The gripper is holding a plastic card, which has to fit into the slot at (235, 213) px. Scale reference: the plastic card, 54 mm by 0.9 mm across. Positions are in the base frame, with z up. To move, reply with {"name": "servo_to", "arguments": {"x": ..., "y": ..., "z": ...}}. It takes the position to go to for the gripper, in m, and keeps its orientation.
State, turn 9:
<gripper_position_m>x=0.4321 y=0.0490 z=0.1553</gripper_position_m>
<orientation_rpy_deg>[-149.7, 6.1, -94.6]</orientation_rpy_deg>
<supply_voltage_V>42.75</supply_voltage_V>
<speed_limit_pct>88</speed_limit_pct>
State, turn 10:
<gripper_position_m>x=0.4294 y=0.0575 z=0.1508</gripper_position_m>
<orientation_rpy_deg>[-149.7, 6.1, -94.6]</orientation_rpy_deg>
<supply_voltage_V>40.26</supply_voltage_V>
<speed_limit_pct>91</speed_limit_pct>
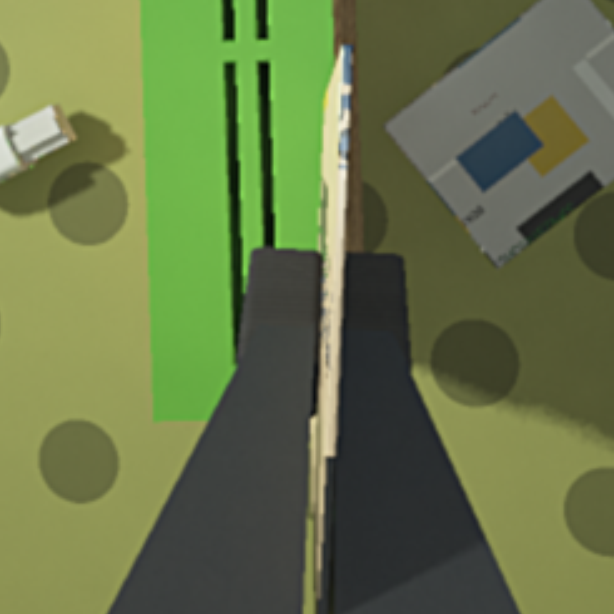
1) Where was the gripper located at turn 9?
x=0.4321 y=0.0490 z=0.1553

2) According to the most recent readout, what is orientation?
[-149.7, 6.1, -94.6]

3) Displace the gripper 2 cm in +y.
{"name": "servo_to", "arguments": {"x": 0.4294, "y": 0.0775, "z": 0.1508}}
